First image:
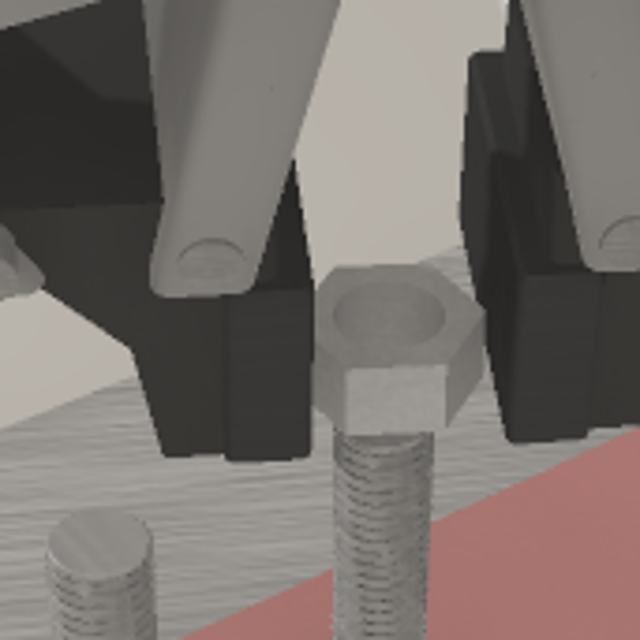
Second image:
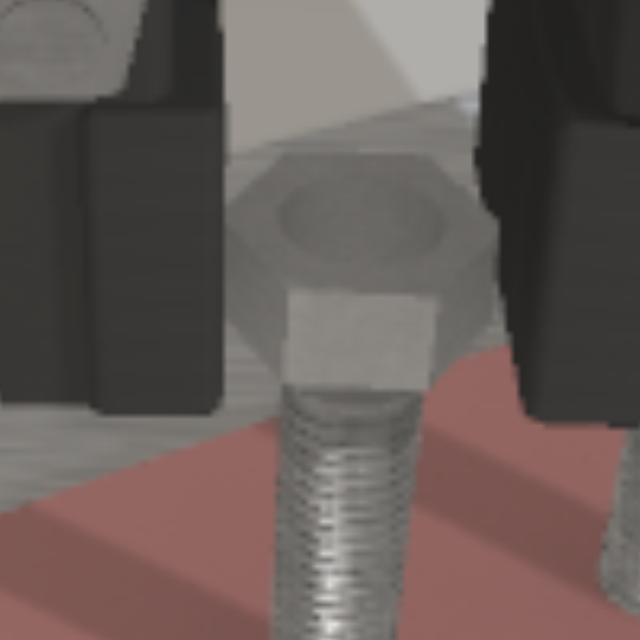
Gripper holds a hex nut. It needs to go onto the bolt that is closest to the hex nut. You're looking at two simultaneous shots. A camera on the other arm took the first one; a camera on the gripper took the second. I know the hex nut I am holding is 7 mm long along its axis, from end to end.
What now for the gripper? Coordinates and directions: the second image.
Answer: It's lined up and straight, so slide it straight on.
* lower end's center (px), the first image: [388, 383]
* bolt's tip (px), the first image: [384, 417]
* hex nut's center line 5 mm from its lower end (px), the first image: [389, 333]
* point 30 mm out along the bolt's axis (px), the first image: [392, 99]
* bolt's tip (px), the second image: [354, 365]
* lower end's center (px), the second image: [353, 317]
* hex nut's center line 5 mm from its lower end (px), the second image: [359, 246]
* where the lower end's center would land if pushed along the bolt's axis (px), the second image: [350, 364]
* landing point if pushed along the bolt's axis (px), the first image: [387, 417]
